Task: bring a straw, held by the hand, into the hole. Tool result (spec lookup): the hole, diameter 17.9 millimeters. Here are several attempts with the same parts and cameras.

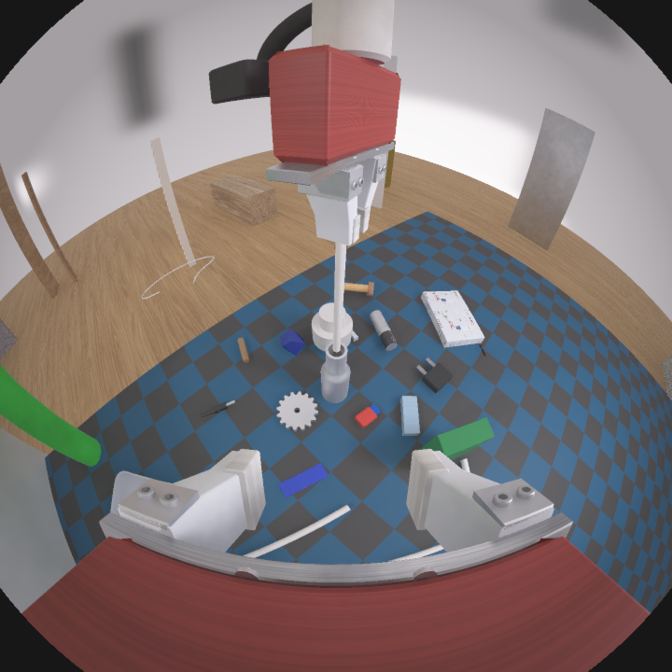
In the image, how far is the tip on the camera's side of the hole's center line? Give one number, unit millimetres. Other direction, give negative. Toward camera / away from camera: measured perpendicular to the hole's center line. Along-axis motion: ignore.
0
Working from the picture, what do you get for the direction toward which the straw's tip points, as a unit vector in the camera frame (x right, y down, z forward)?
[-0.02, 0.62, 0.78]

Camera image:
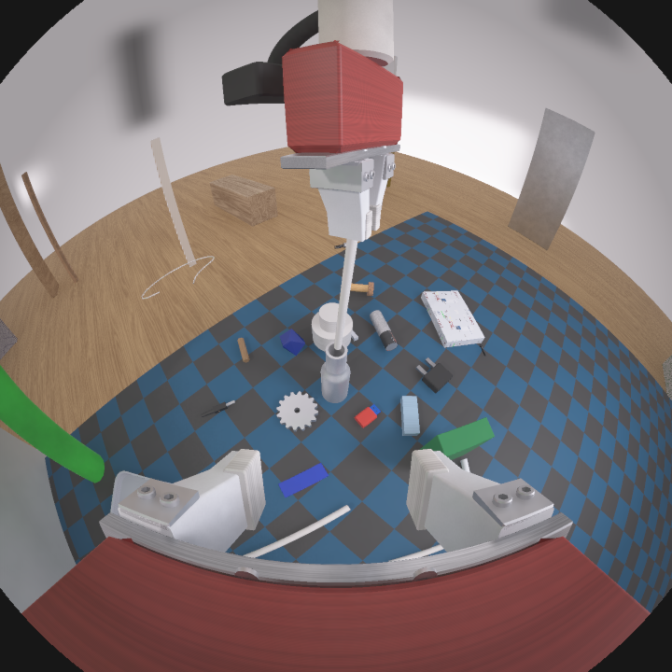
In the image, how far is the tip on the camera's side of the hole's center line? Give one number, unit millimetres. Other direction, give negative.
-2
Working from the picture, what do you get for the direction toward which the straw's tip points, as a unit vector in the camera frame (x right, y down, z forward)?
[-0.08, 0.61, 0.79]
